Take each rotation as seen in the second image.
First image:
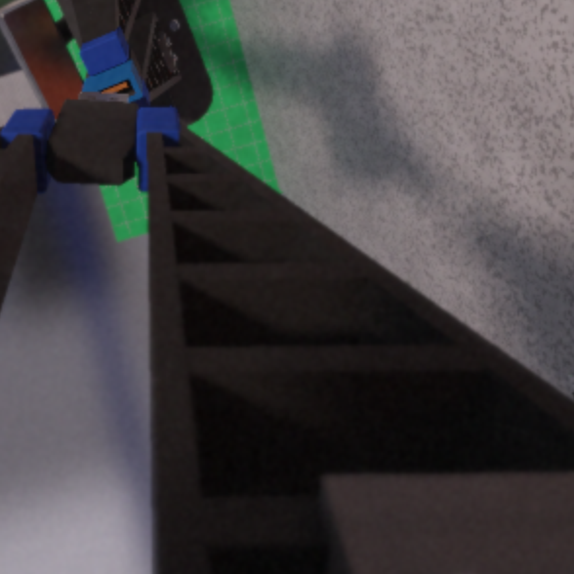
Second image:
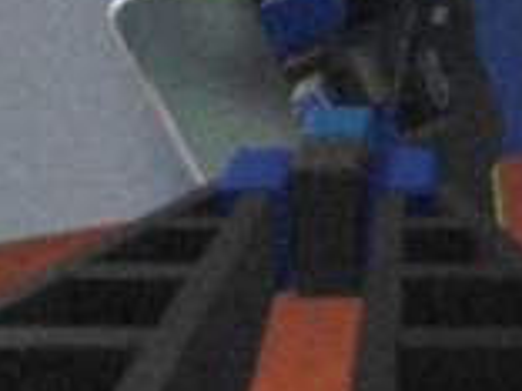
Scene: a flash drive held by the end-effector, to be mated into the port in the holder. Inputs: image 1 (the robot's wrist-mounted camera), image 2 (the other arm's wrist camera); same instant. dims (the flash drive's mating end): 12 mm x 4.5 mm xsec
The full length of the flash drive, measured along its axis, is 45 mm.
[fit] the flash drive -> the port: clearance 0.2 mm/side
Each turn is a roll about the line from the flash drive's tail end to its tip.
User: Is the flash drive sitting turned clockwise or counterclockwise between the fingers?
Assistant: Counterclockwise
